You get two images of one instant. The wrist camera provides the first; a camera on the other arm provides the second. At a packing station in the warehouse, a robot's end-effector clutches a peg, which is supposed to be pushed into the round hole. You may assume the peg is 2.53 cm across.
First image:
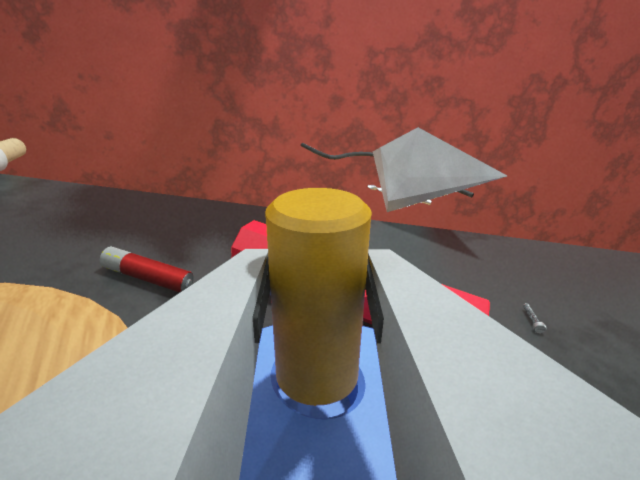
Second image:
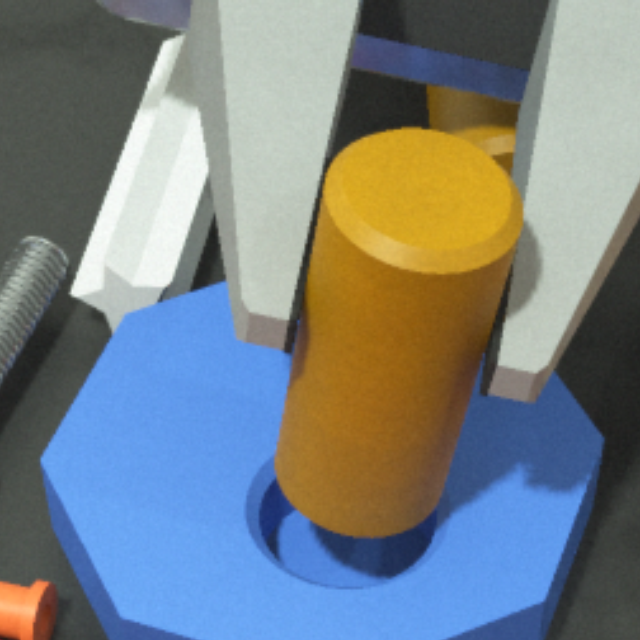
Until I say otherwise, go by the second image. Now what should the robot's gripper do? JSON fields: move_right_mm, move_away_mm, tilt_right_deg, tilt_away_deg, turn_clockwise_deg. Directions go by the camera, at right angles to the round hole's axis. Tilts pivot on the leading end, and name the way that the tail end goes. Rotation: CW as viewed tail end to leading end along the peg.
{"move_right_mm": -1.4, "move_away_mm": -2.7, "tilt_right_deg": -8, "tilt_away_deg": 1, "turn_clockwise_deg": 0}
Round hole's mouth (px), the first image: (318, 376)
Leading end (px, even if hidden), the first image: (317, 375)
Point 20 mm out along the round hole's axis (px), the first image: (328, 329)
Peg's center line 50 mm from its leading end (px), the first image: (318, 229)
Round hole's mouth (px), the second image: (348, 507)
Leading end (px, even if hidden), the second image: (357, 477)
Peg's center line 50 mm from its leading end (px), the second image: (417, 229)
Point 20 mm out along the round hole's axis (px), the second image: (349, 415)
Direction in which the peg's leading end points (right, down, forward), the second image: [-0.14, 0.54, 0.83]
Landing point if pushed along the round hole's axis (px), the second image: (357, 493)
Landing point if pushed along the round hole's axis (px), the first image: (315, 383)
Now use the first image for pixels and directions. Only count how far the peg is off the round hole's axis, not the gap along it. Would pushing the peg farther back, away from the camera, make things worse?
No
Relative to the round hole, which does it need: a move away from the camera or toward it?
away
